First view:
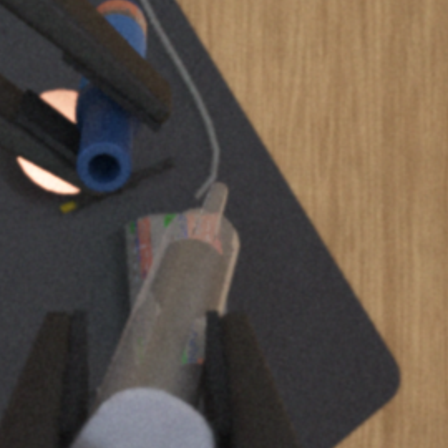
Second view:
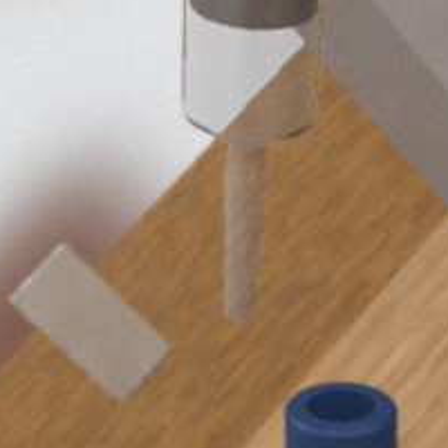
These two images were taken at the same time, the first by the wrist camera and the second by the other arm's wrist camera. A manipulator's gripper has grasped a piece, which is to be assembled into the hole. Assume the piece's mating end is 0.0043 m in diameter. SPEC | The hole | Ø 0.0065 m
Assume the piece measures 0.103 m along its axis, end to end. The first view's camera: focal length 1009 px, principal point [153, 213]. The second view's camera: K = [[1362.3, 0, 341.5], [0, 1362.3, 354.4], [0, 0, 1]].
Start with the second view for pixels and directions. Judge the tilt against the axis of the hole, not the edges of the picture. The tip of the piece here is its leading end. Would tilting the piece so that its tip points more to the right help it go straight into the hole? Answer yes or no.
yes

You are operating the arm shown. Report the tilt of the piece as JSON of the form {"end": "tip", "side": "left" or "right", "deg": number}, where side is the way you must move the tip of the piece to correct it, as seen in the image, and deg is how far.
{"end": "tip", "side": "right", "deg": 4.3}

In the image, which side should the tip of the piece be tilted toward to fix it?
Right

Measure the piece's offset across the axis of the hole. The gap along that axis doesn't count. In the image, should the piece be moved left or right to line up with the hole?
Right

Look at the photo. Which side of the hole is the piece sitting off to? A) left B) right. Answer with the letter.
A

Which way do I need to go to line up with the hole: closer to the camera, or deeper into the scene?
Closer to the camera.

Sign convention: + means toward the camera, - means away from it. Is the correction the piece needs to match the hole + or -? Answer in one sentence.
The correction is +.

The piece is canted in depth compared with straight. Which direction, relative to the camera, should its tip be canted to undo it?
Toward the camera

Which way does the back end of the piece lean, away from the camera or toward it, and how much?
Toward the camera, 10.5 degrees.

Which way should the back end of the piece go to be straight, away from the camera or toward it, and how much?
Away from the camera, 10.5 degrees.
